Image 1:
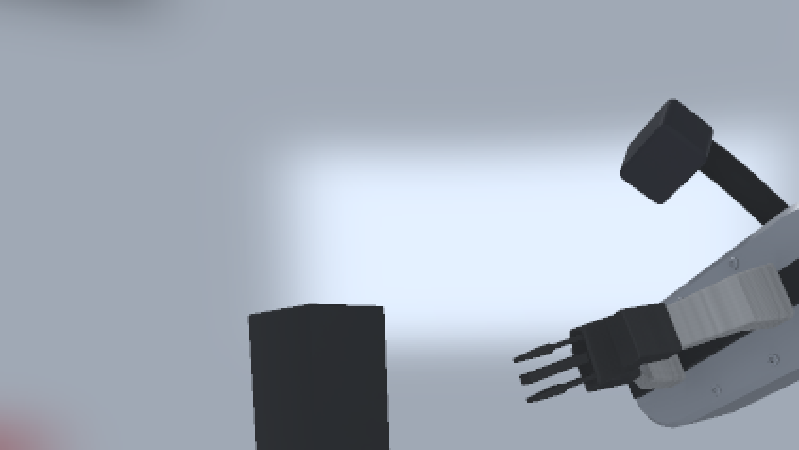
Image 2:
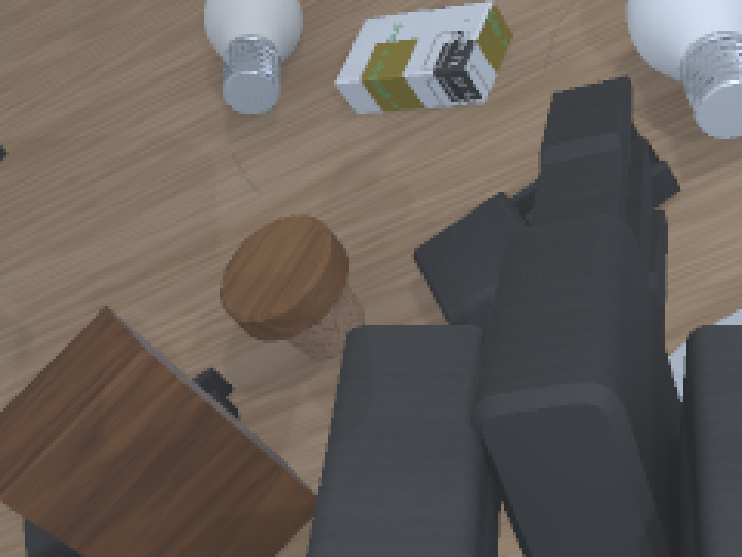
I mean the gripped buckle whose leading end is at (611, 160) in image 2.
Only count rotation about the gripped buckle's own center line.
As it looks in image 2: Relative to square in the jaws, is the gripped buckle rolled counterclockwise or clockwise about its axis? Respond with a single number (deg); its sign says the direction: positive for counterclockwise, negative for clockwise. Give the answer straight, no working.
14
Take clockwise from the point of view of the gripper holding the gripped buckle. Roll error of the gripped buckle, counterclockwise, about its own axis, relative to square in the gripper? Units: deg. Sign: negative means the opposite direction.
14
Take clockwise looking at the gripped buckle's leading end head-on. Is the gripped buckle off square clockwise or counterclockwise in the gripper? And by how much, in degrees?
14° clockwise
